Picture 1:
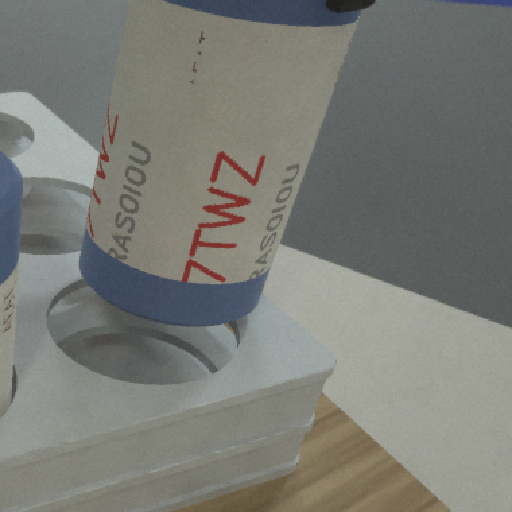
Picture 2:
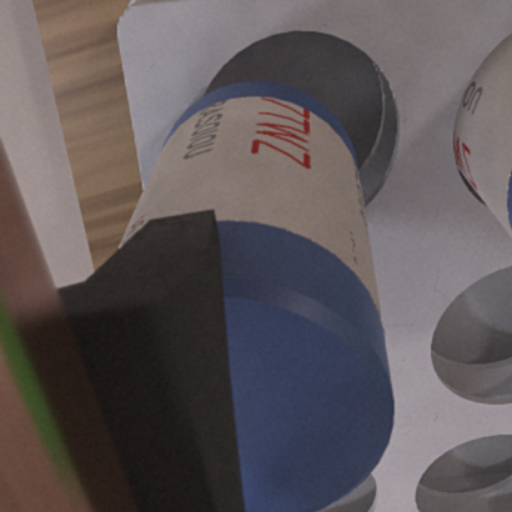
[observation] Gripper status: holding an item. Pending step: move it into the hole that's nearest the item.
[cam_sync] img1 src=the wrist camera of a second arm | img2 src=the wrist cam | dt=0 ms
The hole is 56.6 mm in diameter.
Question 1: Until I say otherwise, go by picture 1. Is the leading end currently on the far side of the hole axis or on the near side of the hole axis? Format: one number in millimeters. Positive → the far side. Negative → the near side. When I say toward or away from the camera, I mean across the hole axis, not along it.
12.3
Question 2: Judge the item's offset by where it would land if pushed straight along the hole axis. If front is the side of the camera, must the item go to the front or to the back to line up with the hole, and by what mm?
To the front, 12.3 mm.
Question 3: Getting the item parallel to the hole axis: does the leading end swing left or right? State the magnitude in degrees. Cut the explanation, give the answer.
3.6° right
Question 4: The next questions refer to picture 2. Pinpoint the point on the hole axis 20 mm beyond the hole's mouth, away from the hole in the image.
(303, 169)
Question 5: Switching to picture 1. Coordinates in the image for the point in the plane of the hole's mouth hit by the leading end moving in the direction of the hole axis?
(162, 303)
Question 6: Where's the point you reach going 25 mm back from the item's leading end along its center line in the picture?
(188, 203)
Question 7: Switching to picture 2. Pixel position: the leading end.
(258, 182)
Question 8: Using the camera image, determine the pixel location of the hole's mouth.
(296, 143)
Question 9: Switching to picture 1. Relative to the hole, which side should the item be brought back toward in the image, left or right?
Left
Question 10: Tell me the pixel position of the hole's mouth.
(141, 323)
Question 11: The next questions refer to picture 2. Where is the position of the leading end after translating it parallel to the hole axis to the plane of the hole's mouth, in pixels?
(256, 171)
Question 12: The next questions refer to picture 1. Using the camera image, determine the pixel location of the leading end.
(166, 281)
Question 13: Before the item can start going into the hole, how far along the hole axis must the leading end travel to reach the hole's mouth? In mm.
7.7 mm
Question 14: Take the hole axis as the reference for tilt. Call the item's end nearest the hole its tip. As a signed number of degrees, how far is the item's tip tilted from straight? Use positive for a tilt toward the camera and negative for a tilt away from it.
+4.7°
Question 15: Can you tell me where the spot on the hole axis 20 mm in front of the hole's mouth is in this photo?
(152, 265)
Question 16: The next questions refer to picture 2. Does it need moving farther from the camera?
No.
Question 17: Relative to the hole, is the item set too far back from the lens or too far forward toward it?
Too far back from the lens, 5.2 mm.
